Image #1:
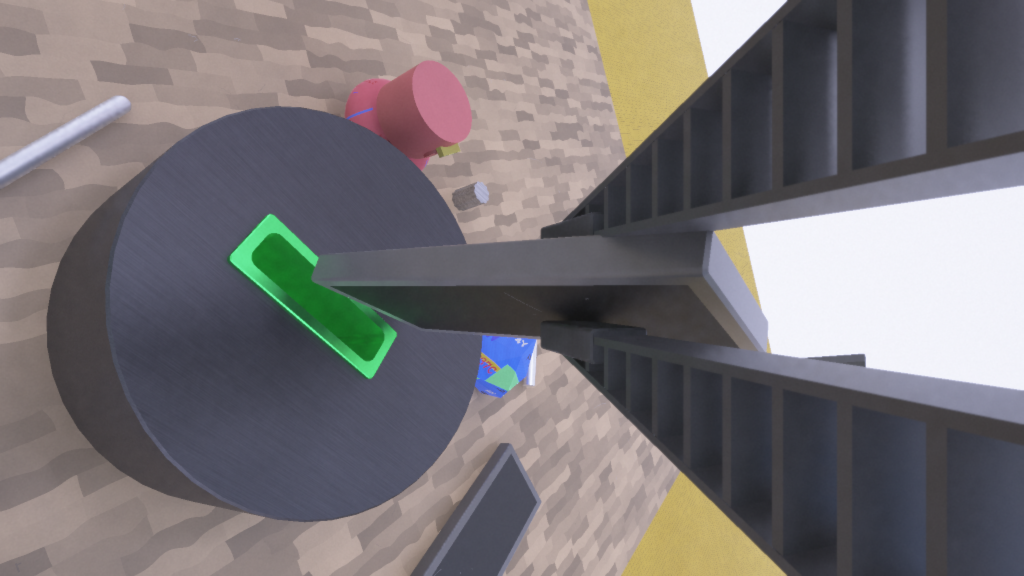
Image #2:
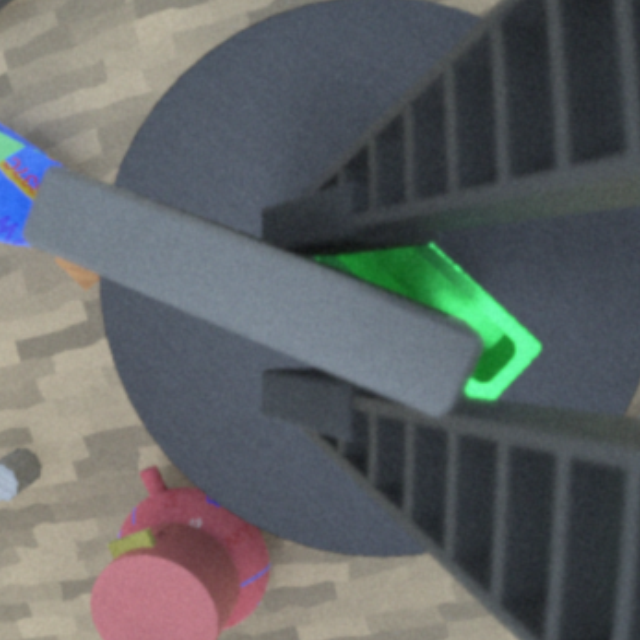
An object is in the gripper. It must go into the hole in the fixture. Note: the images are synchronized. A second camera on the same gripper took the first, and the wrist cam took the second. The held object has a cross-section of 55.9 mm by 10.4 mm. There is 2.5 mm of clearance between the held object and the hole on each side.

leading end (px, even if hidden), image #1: (375, 296)
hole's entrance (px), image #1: (324, 300)
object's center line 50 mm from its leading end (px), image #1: (473, 297)
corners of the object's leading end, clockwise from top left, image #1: (320, 256), (427, 309), (421, 329), (311, 279)
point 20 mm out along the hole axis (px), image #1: (357, 292)
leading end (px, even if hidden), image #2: (362, 299)
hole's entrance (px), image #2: (420, 293)
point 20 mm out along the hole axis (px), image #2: (416, 304)
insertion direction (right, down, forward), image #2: [0.27, -0.16, 0.95]
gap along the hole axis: 11.6 mm
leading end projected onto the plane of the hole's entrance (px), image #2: (366, 293)
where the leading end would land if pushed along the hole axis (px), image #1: (357, 300)

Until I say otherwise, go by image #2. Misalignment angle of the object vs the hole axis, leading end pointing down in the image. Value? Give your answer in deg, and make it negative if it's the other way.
9

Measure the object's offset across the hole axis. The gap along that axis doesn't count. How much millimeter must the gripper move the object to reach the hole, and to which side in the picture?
14.5 mm to the right

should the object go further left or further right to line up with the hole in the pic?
further right

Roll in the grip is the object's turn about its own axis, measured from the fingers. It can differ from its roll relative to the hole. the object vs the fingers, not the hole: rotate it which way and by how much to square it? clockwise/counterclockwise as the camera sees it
counterclockwise, 22°

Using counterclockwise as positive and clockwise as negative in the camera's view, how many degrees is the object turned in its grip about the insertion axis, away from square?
-22°

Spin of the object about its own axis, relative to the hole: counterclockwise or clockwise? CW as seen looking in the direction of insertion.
counterclockwise

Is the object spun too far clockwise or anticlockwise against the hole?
anticlockwise

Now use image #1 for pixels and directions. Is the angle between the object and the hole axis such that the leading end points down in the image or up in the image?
up
